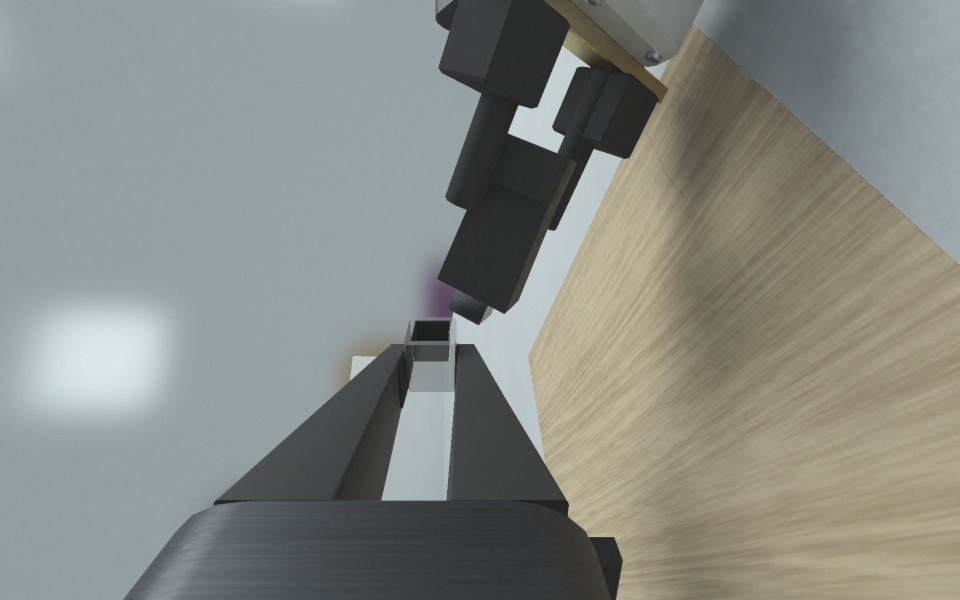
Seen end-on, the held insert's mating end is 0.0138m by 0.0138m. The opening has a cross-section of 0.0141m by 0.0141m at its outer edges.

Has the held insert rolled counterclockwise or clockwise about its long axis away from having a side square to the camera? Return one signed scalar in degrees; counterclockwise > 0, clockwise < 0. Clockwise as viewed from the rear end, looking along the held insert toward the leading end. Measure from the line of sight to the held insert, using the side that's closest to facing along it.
-13
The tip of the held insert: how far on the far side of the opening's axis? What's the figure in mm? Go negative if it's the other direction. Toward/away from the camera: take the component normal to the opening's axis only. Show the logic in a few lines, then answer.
Leading end at [469, 313], opening at [431, 330]
Gap along the axis ≈ 8.9 mm
Pushed straight in, it lands at [469, 331]
Its miss has a component of 2.5 px towards the camera
Scale that way ≈ 1.36 px/mm
Offset = 2.5 / 1.36 = 1.8 mm
Answer: -1.8
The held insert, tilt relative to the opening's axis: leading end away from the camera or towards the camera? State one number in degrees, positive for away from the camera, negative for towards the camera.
-5
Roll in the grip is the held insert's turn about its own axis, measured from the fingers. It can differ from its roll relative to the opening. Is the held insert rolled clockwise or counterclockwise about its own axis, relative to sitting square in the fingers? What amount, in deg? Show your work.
Across its leading end, its midline runs from [455, 305] to [484, 320]
Square in the fingers, that would run from [460, 304] to [479, 321]
So it's rolled about 31° counterclockwise
Answer: 31 deg counterclockwise
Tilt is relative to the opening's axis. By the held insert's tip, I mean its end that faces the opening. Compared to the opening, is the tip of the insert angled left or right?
Left.
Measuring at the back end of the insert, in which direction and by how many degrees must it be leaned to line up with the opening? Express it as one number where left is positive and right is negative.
+21°
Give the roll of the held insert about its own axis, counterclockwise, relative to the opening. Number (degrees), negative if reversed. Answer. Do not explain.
-24
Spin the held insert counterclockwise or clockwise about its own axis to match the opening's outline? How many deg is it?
24 deg counterclockwise
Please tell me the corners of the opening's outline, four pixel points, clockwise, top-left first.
[416, 321], [449, 321], [447, 340], [412, 340]
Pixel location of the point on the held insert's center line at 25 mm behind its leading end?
[493, 256]
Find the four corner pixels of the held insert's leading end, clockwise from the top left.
[449, 309], [461, 301], [489, 316], [478, 325]
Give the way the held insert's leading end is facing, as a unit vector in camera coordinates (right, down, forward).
[-0.36, 0.87, 0.34]
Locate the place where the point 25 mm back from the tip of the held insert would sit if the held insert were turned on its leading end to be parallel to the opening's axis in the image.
[469, 254]
